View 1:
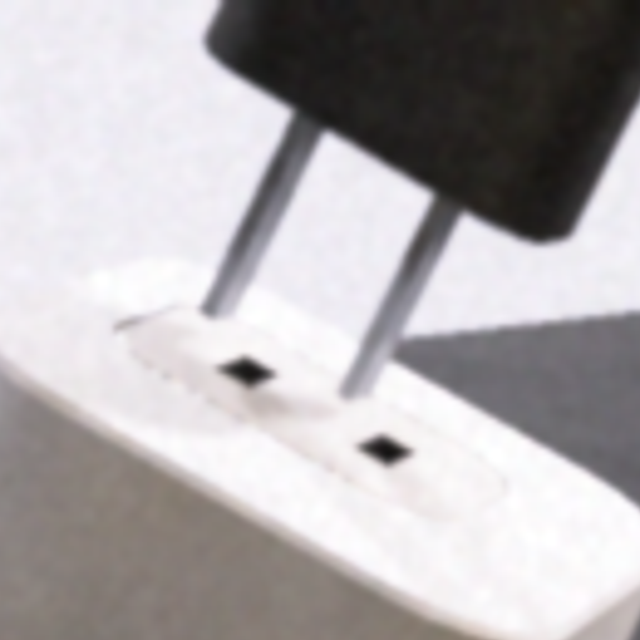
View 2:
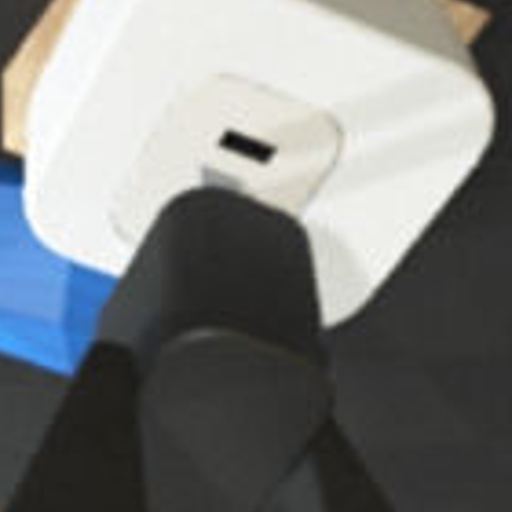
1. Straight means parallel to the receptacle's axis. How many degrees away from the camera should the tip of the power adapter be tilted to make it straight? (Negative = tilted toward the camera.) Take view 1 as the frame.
4°

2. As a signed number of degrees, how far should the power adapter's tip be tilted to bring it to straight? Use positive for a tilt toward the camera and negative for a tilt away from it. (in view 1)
-4°

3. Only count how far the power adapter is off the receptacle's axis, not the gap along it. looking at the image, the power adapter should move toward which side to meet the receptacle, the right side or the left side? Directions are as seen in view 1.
the right side

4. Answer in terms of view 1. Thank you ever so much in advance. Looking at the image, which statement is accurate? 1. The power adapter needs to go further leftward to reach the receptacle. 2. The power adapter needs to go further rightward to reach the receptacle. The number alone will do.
2

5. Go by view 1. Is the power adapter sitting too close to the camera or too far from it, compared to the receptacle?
Too far

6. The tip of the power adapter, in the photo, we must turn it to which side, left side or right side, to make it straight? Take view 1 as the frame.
right
